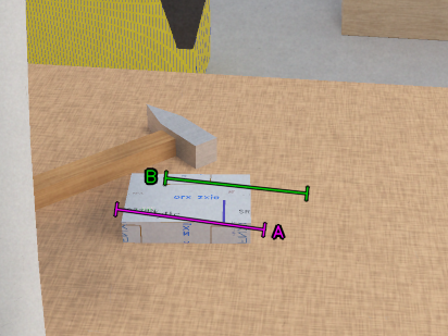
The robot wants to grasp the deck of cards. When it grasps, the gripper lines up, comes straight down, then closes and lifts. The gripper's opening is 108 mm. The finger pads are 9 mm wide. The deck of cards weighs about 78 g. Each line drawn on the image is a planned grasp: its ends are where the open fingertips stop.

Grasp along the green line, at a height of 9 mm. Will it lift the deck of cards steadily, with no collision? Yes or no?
No
